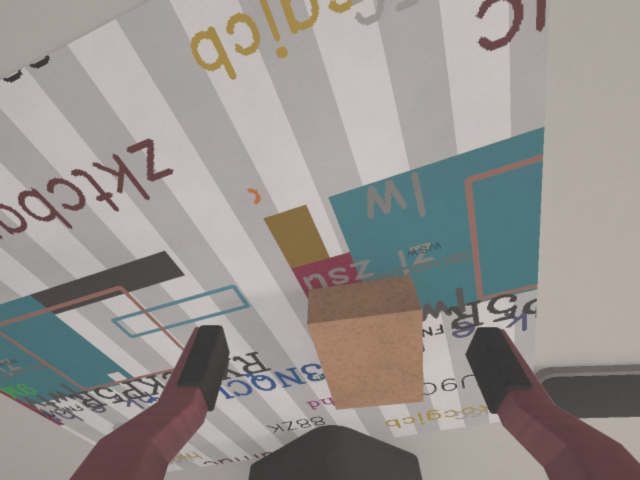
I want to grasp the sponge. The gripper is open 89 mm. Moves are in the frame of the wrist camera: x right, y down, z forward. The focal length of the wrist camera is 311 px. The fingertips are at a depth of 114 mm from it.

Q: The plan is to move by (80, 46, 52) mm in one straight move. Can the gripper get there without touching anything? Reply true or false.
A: true

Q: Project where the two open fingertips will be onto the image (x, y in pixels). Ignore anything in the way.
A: (406, 395) and (574, 396)
